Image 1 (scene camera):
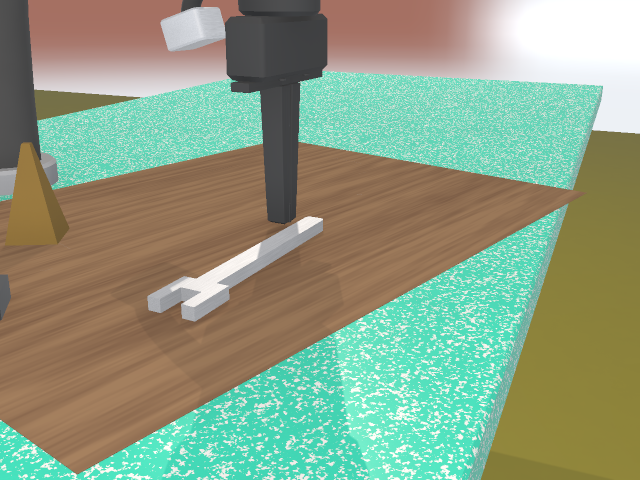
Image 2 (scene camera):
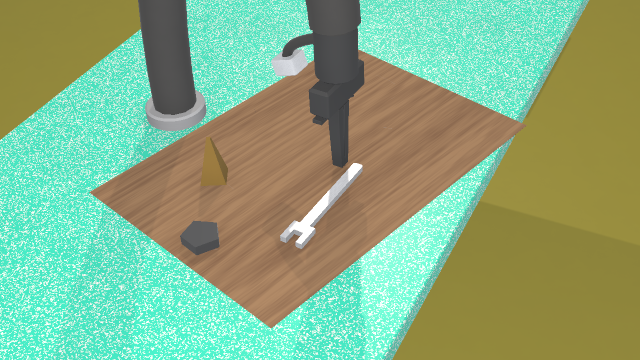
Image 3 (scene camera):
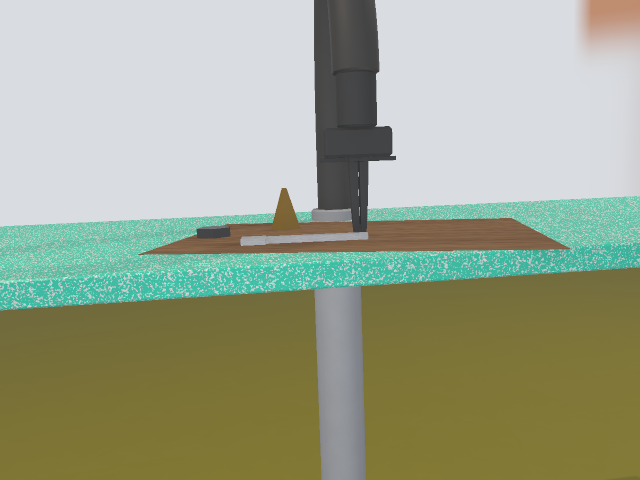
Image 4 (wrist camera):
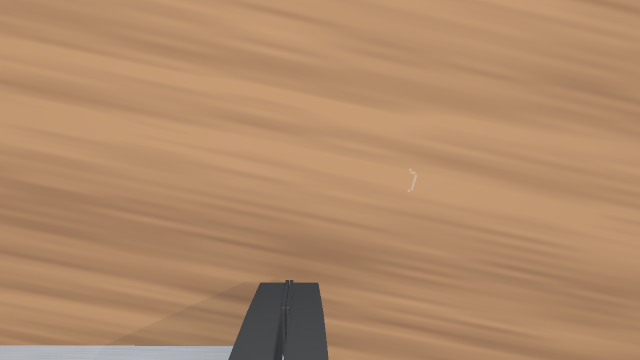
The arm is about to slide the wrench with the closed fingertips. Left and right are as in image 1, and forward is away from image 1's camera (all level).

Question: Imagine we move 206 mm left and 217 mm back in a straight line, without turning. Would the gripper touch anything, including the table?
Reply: Yes.
